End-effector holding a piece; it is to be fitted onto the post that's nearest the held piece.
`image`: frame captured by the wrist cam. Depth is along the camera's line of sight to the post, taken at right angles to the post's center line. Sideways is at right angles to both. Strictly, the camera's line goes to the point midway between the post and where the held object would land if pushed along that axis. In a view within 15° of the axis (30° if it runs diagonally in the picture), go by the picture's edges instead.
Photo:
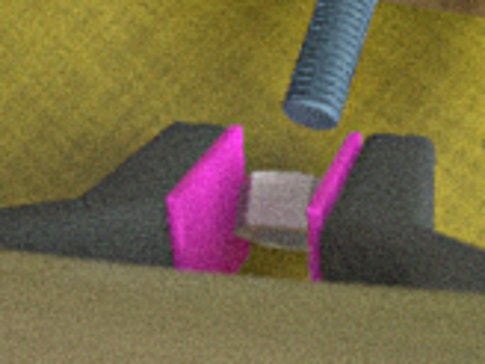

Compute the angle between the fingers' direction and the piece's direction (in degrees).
49.4 degrees

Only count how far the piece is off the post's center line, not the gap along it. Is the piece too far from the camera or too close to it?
Too far from the camera, by 3.6 mm.

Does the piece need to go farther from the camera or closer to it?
Closer to the camera, by 3.6 mm.

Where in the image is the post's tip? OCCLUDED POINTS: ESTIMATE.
x=309, y=117

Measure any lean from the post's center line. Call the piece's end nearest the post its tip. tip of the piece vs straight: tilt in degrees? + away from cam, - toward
-2.8°

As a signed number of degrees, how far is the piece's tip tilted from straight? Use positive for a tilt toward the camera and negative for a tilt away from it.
+2.8°

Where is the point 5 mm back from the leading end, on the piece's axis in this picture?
x=289, y=225

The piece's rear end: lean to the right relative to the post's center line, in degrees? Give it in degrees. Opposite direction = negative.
8.7

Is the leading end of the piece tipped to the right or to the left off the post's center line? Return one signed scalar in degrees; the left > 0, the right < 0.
8.7

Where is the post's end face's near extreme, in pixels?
x=313, y=105

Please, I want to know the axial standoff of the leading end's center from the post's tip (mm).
8.4 mm

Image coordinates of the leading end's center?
x=294, y=187

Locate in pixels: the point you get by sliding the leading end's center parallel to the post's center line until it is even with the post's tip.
x=311, y=128
